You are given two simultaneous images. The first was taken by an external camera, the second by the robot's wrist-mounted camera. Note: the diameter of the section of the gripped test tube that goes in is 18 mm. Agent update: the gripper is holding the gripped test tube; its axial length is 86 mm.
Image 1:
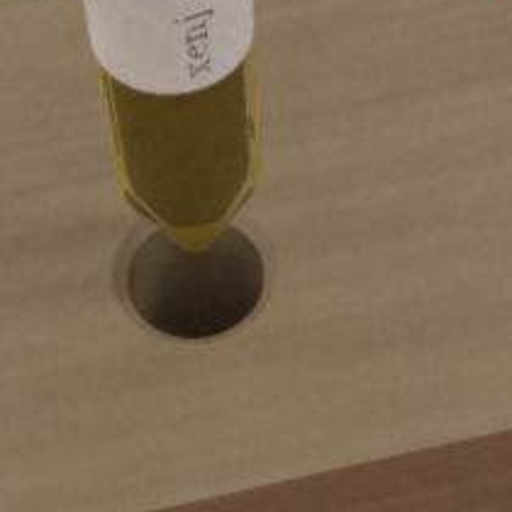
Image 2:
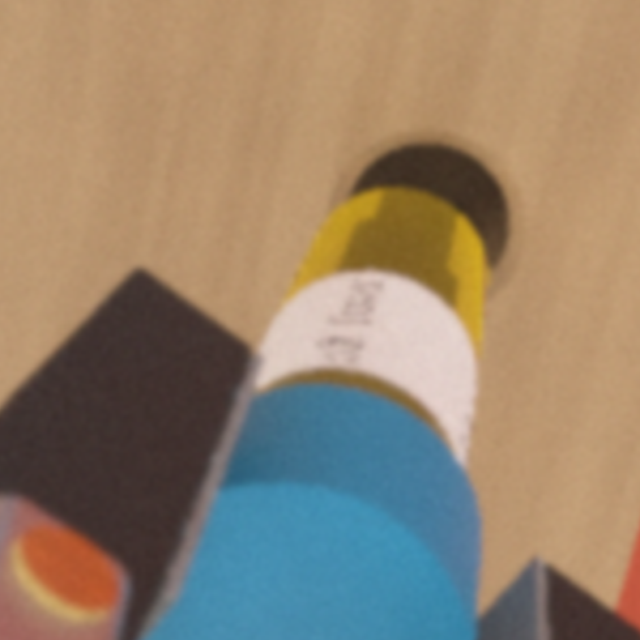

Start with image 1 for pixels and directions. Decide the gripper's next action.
Shift the gripped test tube 1 mm left and 2 mm closer to the camera. Then slide it straight in.
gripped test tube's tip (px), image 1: [196, 238]
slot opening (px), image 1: [194, 270]
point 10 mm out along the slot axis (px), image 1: [188, 231]
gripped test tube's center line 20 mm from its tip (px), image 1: [186, 148]
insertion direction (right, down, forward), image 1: [0.03, 0.48, 0.88]
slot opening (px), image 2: [426, 227]
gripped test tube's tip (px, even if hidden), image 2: [410, 229]
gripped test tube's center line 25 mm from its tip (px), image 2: [388, 305]
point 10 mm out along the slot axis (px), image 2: [422, 256]
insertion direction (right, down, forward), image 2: [0.00, -0.29, 0.96]
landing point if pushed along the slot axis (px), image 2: [413, 215]
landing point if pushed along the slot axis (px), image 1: [199, 258]
